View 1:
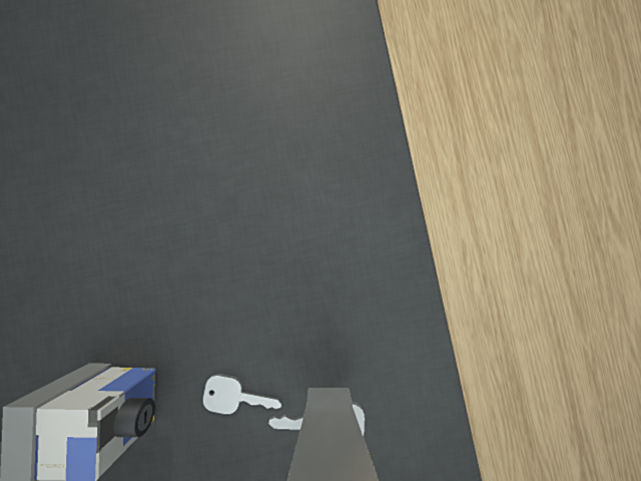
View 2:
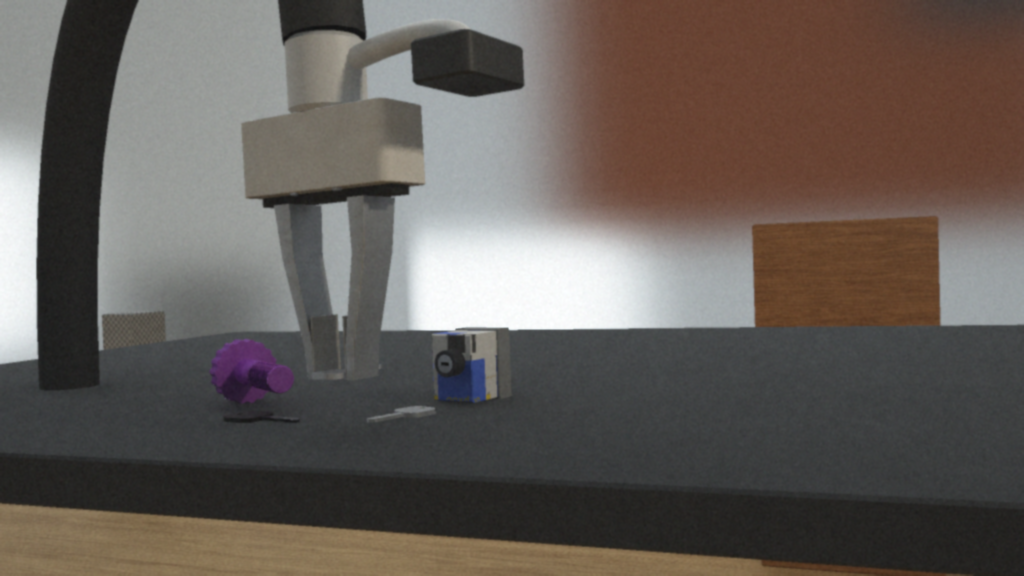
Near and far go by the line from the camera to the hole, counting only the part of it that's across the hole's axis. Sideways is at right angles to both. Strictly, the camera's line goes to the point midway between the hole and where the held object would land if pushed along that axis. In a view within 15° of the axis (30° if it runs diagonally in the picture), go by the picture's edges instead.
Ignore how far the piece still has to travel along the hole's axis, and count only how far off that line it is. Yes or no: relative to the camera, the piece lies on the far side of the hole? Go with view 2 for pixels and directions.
No

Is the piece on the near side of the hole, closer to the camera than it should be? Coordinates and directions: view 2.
Yes

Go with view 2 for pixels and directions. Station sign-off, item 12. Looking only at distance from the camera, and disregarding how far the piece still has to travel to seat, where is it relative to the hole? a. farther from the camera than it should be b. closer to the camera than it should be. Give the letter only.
b

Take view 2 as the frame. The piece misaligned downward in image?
No

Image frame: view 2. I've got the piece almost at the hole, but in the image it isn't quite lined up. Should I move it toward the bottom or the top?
bottom
